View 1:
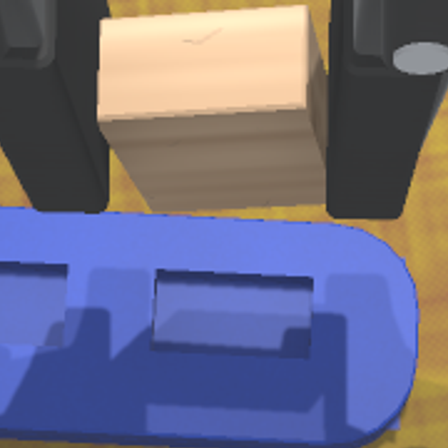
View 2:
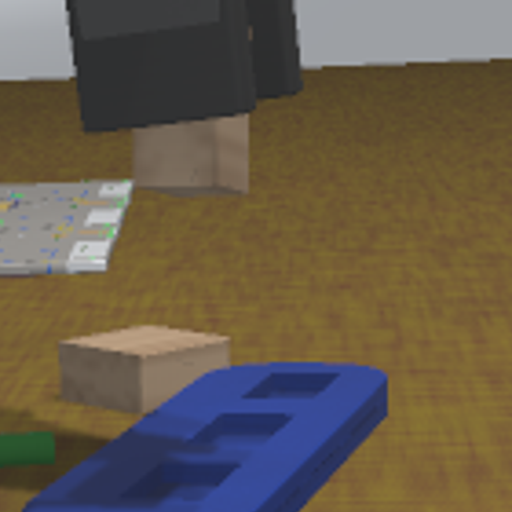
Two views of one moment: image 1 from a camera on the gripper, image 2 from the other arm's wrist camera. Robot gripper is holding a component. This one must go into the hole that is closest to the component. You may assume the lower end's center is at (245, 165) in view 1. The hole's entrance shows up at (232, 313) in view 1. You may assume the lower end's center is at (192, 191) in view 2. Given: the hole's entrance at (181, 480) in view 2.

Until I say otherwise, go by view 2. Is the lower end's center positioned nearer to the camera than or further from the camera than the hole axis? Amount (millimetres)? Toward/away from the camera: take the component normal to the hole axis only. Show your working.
View 2: lower end at (192, 191), hole at (181, 480)
View 1: lower end at (245, 165), hole at (232, 313)
Let g be the gap along the axis, d the offset away from view 2's camera, and s the offset to the right in view 2
s ≈ 3.0 mm
In view 2 it looks 39.3 mm out along the axis: 0.97 g + 0.23 d = 39.3
In view 1 it looks 2.7 mm across the axis (right is positive): -0.99 d - 0.15 s = 2.7
Solving: g = 41.3 mm, d = -3.2 mm
So: nearer, 3.2 mm

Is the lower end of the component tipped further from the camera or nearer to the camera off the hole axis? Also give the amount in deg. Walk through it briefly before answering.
If it were straight, the component would be seen about 84° from end-on
It's seen about 94° from end-on
Its upper end leans 94 - 84 = 10° further from the camera, so its lower end points nearer to the camera
So: nearer, 10°

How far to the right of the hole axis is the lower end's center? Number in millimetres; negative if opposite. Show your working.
Lower end at (192, 191), hole at (181, 480)
Gap along the axis ≈ 41.1 mm
Pushed straight in, it lands at (202, 484)
Its miss has a component of 21.0 px to the right
Scale that way ≈ 7.04 px/mm
Offset = 21.0 / 7.04 = 3.0 mm
So: +3.0

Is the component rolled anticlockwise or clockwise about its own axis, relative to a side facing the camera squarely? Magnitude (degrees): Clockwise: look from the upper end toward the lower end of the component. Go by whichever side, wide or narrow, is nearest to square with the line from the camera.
clockwise, 14°

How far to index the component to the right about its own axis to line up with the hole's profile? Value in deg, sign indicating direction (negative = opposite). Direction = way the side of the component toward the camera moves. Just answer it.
-2

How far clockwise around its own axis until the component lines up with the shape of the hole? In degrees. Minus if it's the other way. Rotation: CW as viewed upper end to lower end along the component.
+2

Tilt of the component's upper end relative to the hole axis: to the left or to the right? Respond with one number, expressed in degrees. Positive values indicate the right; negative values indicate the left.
+3
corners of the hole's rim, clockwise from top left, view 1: (155, 268), (313, 277), (309, 359), (150, 351)
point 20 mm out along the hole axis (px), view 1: (228, 262)
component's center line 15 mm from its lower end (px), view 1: (217, 102)
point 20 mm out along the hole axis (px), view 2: (176, 341)
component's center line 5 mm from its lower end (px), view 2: (192, 154)
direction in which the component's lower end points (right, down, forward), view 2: [0.00, 0.99, 0.12]
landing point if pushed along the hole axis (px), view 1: (249, 289)
